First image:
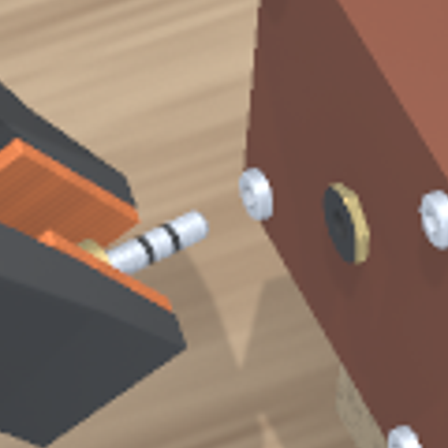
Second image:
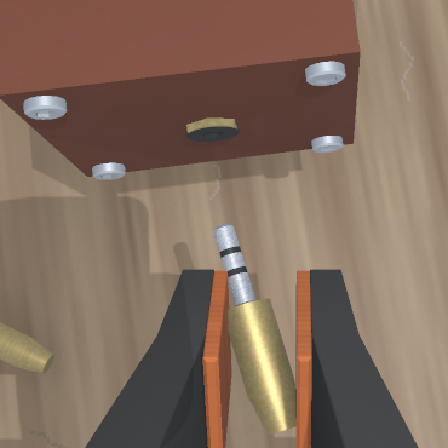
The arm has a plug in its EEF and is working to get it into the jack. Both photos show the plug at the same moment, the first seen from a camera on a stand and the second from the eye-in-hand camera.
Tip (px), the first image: [202, 222]
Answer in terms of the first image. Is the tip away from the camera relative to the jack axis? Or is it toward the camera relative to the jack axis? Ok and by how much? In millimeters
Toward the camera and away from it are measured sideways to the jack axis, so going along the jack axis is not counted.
8 mm toward
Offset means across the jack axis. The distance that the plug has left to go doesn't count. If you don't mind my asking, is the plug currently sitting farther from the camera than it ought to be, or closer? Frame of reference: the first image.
closer
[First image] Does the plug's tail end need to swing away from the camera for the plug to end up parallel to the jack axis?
Yes
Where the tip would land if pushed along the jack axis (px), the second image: [210, 118]
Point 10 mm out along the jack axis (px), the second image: [219, 188]
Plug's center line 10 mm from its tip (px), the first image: [130, 257]
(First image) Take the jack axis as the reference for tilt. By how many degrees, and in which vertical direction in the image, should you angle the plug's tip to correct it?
7.9° down
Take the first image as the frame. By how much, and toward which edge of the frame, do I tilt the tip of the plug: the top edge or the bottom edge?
7.9° toward the bottom edge
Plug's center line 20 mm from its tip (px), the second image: [257, 341]
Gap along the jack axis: 19 mm
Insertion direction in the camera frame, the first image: [0.93, -0.30, 0.22]
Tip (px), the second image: [222, 226]
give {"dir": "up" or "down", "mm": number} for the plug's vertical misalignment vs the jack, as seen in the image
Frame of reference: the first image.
{"dir": "up", "mm": 5}
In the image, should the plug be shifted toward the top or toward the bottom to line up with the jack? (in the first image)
Toward the bottom
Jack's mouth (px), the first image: [340, 225]
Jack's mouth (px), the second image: [212, 134]
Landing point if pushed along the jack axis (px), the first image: [349, 178]
